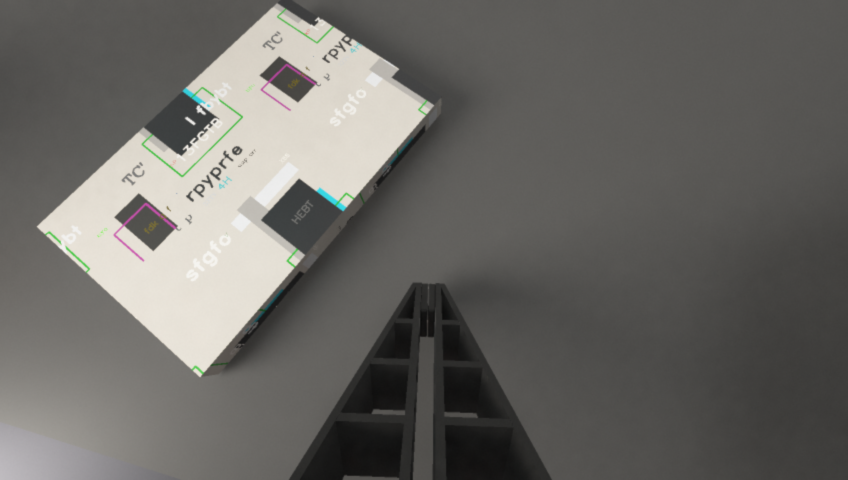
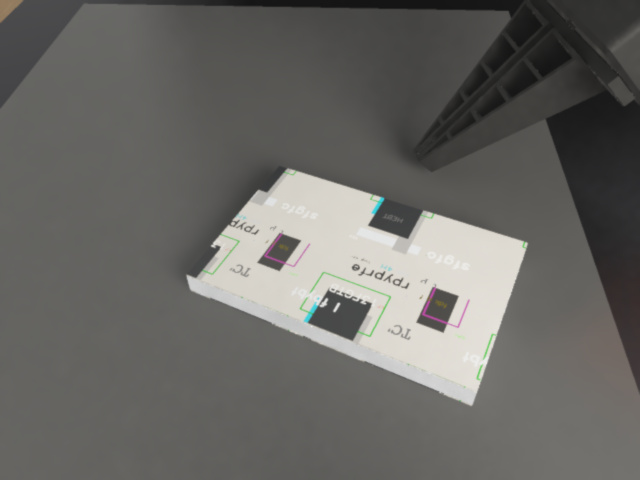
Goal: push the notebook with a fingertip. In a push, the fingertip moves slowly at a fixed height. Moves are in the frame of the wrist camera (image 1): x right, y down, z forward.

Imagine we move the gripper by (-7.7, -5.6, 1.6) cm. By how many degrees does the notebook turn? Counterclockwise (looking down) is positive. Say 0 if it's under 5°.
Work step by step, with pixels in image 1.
The push goes from (428, 296) to (234, 149).
In image 1, it goes mostly left.
The center of mass is at (255, 165).
The push's line passes through the center of mass.
Pushing left, through the center of mass, slides it with almost no turn.
Answer: 0

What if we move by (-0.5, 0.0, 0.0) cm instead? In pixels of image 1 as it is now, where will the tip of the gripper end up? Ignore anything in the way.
(412, 296)
